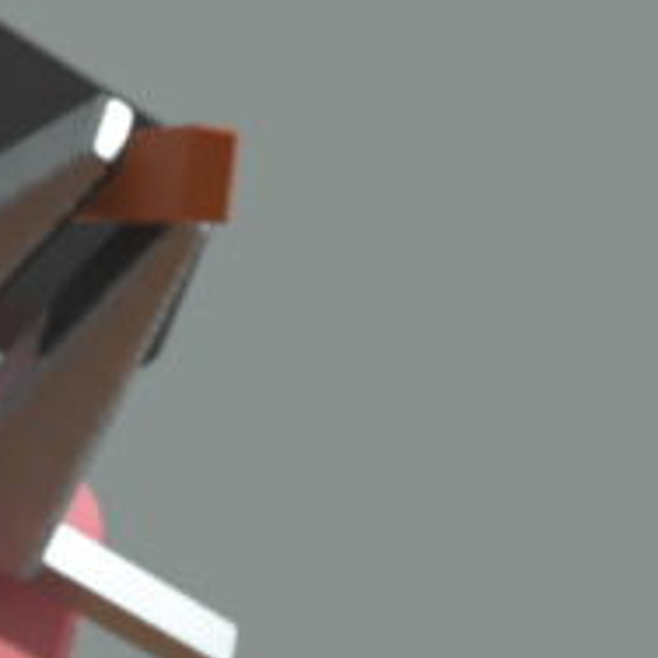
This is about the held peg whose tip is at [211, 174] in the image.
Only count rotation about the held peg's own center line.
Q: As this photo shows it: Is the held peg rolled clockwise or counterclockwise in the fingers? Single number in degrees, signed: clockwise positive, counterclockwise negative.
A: -25
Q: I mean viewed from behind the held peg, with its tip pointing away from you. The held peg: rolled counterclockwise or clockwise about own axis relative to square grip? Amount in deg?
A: Clockwise, 25°
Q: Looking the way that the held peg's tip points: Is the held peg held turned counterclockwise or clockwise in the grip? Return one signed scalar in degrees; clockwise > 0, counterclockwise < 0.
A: +25
